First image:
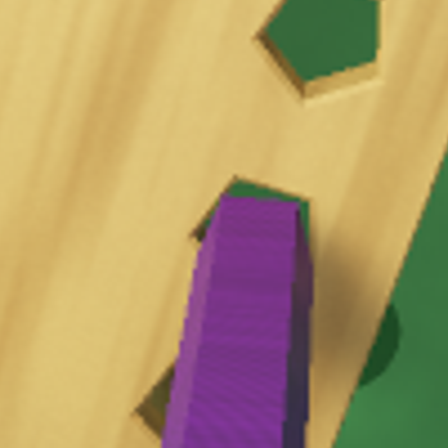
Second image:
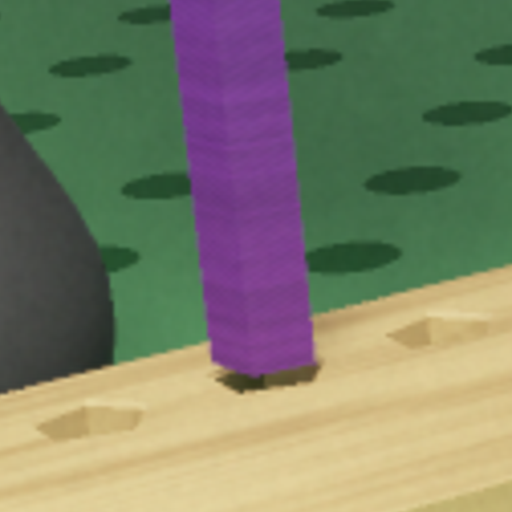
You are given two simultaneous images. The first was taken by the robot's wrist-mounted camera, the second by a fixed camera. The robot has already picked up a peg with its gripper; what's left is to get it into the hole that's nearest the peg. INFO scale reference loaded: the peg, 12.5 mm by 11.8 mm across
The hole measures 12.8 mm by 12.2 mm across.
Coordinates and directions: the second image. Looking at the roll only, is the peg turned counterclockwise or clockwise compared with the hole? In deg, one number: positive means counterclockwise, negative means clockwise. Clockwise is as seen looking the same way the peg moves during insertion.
13
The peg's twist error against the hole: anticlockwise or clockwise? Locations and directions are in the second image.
The twist error is anticlockwise.
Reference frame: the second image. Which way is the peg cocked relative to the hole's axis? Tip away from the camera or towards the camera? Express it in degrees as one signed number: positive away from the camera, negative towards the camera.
1
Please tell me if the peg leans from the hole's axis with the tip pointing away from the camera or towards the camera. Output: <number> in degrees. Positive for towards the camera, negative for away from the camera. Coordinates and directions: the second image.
-1
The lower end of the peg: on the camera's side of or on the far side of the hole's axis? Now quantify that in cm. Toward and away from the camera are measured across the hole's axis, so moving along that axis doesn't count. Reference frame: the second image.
0.0 cm
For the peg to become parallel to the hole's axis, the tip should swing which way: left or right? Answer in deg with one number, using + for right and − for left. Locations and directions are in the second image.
1
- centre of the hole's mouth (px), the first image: (258, 238)
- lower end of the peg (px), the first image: (256, 245)
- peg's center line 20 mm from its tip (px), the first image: (246, 331)
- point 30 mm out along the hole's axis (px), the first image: (250, 370)
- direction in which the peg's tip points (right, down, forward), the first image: [0.02, -0.46, 0.89]
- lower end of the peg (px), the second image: (267, 356)
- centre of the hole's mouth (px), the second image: (269, 371)
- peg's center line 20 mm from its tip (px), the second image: (249, 189)
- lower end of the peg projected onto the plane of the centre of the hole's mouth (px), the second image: (269, 372)
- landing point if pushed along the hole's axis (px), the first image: (256, 238)
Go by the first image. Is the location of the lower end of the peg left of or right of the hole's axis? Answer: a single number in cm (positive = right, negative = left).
0.0
